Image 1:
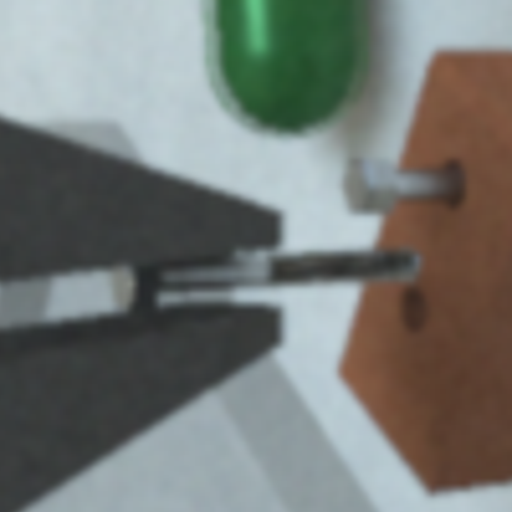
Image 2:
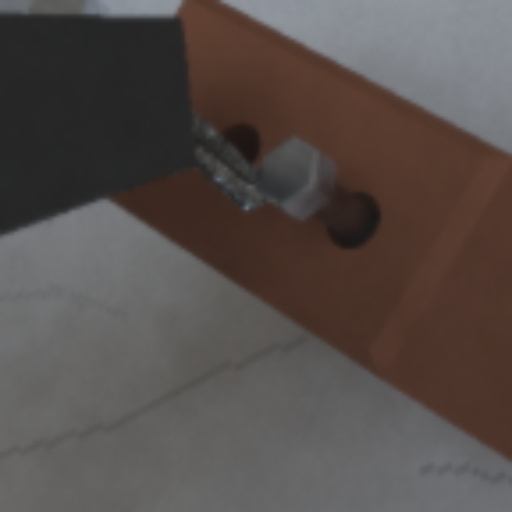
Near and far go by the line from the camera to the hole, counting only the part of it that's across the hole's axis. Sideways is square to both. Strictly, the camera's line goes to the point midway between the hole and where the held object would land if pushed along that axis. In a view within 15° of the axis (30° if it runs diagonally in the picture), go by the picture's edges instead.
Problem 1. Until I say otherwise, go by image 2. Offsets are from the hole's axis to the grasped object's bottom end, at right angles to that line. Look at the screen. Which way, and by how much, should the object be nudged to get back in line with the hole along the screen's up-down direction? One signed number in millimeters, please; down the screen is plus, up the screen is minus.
-1.9 mm
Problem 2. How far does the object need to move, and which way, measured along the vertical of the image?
1.9 mm toward the top
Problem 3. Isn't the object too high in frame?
No
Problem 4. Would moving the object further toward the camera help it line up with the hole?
No
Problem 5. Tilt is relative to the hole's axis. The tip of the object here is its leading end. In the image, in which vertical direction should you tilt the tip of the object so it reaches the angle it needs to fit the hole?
Up
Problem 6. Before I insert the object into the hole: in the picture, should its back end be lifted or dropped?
Dropped
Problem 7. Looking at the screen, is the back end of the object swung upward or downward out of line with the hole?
upward
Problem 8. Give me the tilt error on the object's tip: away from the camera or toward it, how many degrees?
Toward the camera, 3°
